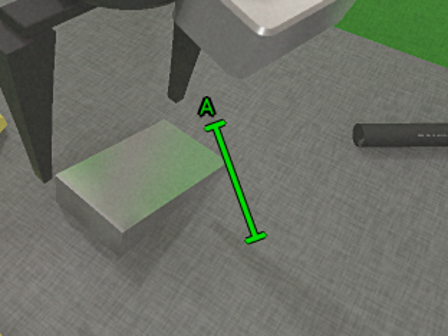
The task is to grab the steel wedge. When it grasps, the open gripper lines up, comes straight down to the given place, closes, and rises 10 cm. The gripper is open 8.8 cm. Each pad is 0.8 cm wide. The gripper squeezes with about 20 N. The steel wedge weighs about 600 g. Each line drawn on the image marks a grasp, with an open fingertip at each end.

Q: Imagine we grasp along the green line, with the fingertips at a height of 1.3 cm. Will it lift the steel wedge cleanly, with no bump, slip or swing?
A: No.
